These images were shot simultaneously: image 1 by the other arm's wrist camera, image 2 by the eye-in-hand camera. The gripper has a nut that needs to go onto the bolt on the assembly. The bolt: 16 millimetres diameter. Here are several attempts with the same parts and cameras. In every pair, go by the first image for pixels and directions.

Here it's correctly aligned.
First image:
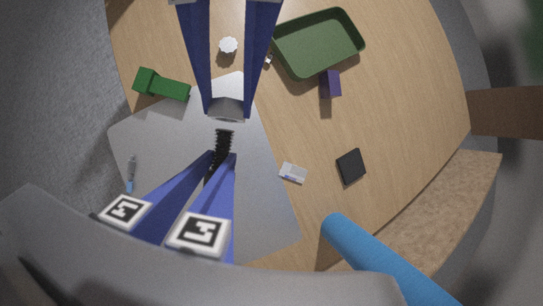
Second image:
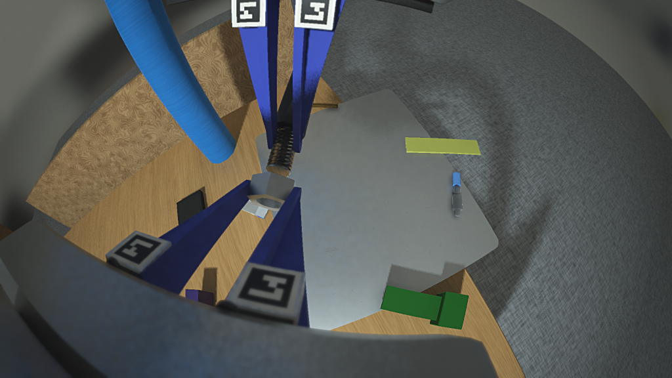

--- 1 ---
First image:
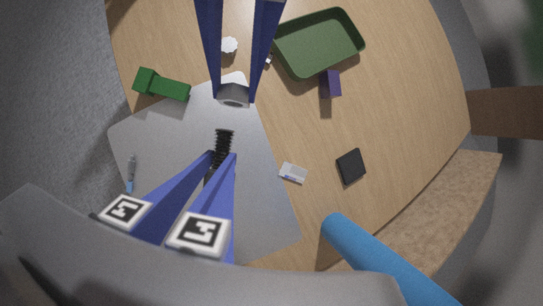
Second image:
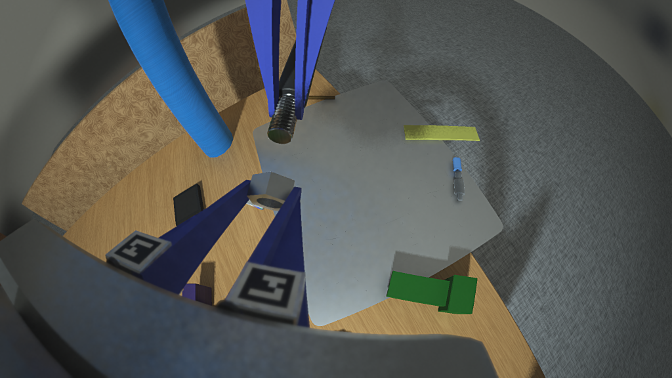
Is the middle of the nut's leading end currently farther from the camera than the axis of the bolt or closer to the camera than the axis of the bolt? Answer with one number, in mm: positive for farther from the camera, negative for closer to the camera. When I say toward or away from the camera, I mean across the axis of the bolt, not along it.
14.4
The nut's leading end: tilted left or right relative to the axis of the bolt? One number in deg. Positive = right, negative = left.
-2
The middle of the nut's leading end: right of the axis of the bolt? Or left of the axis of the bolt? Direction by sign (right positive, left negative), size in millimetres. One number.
3.1
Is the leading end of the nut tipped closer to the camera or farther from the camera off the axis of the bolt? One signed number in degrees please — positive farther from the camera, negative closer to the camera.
-1
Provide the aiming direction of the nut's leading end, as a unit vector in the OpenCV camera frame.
[-0.15, 0.99, -0.02]

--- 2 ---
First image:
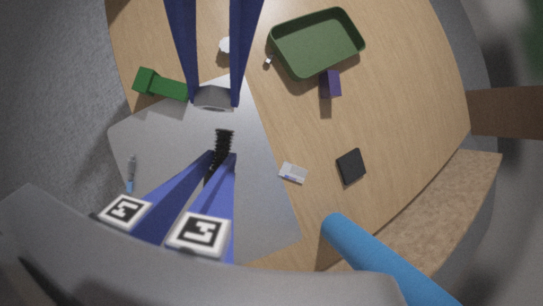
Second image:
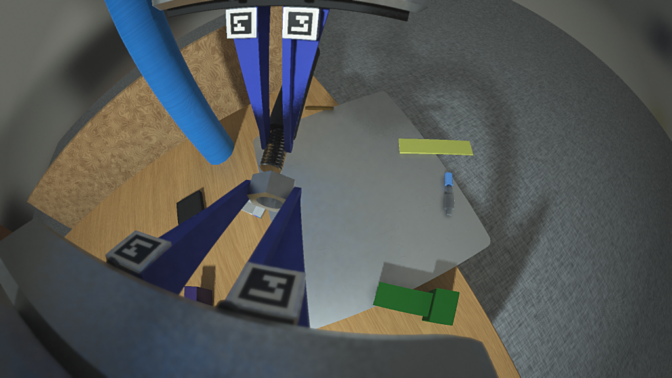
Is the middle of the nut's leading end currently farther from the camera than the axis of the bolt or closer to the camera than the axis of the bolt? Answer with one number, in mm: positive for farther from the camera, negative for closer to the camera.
-7.1
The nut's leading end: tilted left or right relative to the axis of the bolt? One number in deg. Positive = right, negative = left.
1
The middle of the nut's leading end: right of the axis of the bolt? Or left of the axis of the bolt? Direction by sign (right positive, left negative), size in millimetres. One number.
-10.2
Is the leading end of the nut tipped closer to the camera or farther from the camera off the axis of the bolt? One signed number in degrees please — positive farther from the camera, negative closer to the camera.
2
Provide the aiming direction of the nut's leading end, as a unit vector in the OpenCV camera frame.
[-0.12, 0.99, 0.04]

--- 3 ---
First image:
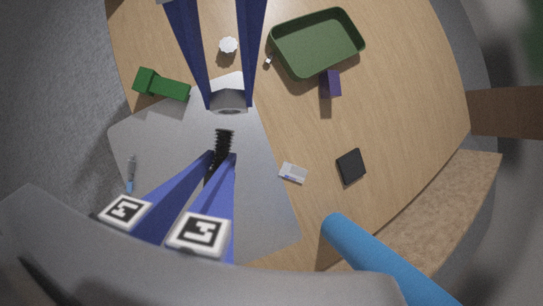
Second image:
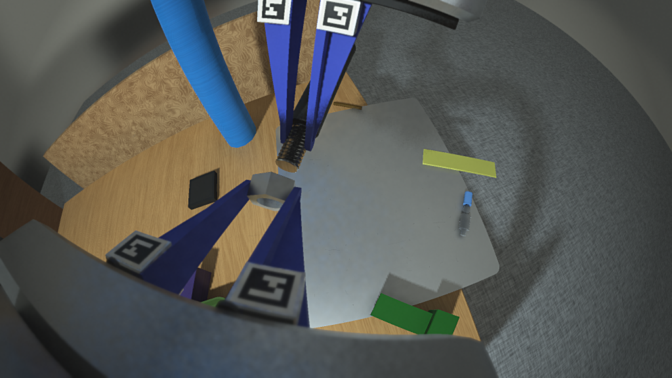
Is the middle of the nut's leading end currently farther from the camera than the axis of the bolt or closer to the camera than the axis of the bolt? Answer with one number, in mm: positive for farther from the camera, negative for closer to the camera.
-2.7
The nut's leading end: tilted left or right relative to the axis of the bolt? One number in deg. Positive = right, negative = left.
9
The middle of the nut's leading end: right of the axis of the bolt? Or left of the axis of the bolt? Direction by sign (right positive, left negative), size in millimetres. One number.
1.3
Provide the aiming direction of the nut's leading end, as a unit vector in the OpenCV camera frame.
[0.04, 1.00, 0.02]

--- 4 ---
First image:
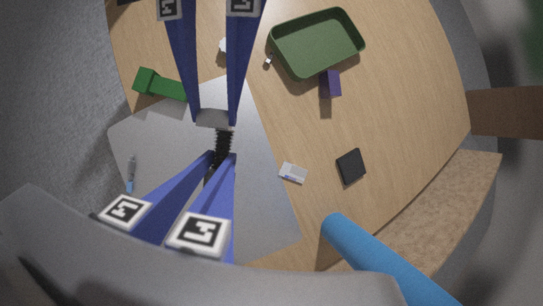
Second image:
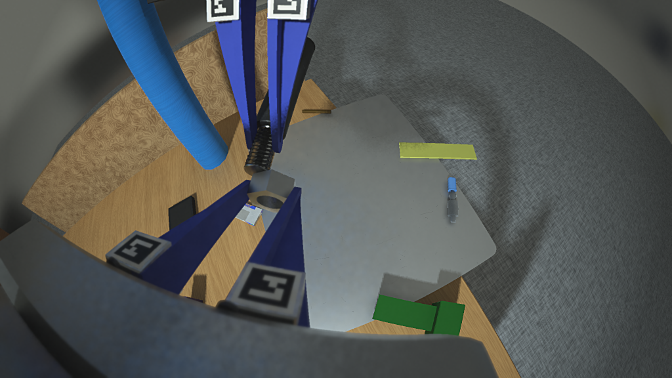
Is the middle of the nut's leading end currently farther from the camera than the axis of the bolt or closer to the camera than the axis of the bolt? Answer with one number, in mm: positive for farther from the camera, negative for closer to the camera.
10.5
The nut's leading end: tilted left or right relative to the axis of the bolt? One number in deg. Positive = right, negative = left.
2
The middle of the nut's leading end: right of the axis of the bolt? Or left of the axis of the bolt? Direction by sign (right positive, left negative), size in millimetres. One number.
-8.7
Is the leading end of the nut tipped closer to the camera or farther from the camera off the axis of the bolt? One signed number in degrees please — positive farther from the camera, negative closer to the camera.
4
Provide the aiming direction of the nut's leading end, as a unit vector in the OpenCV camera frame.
[-0.11, 0.99, 0.07]
